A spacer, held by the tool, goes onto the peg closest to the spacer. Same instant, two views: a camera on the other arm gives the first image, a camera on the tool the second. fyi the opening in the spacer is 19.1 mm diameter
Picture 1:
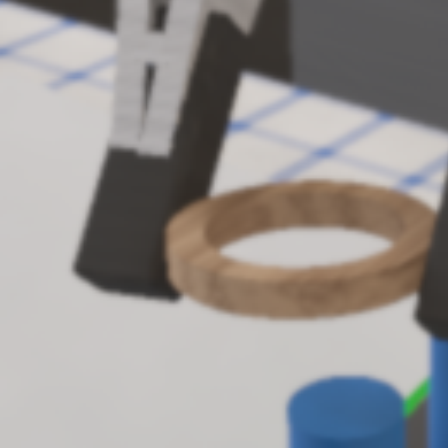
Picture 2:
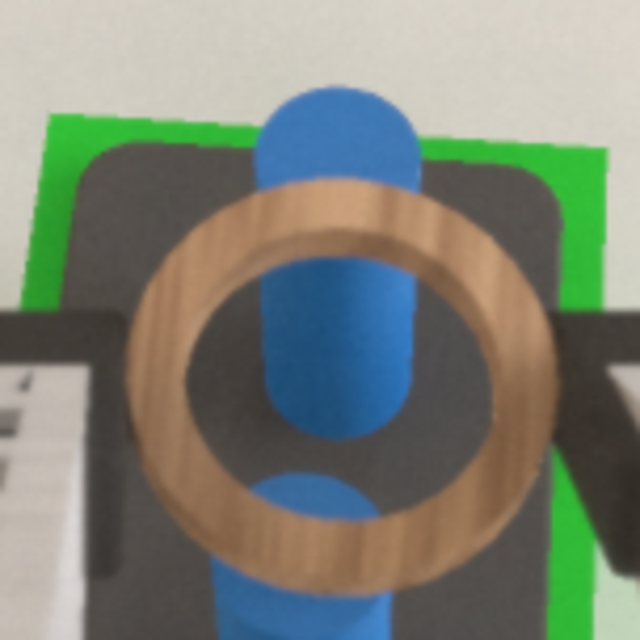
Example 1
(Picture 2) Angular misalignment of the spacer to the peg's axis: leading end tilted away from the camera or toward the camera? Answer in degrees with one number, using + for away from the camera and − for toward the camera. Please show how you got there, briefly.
If it were straight, the spacer would be seen about 27° from end-on
It's seen about 23° from end-on
Its tail end leans 27 - 23 = 4° toward the camera, so its leading end points away from the camera
So: 4

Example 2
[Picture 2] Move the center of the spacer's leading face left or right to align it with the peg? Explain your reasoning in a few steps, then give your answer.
Leading end at (338, 396), peg at (301, 555)
Gap along the axis ≈ 17.4 mm
Pushed straight on, it lands at (338, 516)
Its miss has a component of 37.1 px right
Scale that way ≈ 15.08 px/mm
Offset = 37.1 / 15.08 = 2.5 mm
So: Left

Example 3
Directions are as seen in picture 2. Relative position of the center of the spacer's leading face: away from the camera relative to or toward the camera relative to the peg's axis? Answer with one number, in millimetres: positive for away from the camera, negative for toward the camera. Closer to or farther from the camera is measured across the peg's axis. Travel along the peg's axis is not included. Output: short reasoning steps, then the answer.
Picture 2: leading end at (338, 396), peg at (301, 555)
Picture 1: leading end at (307, 265), peg at (346, 405)
Let g be the gap along the axis, d the offset away from picture 2's camera, and s the offset to the right in picture 2
s ≈ 2.5 mm
In picture 2 it looks 9.6 mm out along the axis: 0.41 g + 0.91 d - 0.01 s = 9.6
In picture 1 it looks 13.7 mm out along the axis: 0.84 g - 0.5 d + 0.23 s = 13.7
Solving: g = 17.3 mm, d = 2.8 mm
So: 2.8

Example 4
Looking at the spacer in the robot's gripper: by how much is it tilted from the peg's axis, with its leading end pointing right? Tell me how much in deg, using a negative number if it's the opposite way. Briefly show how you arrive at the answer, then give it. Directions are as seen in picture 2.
Leading end at (338, 396)
10 mm back along its center line: (348, 330)
If it were straight, that would be at (338, 317)
The difference has a component of 9.6 px right
At about 17.22 px/mm, that's 9.6 / 17.22 = 0.6 mm
Its tail end leans asin(0.6 / 10) = 3° that way, so its leading end points left
So: -3
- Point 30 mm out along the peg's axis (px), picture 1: (341, 141)
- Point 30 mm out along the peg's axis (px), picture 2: (295, 339)
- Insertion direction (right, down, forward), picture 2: [0.05, 0.53, 0.85]
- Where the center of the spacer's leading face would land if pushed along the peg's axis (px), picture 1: (312, 415)

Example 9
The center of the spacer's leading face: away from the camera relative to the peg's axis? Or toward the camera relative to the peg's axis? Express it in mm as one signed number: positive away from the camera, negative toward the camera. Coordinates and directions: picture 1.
-1.5

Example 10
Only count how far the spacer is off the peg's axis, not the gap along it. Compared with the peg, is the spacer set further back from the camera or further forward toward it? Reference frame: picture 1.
Further forward
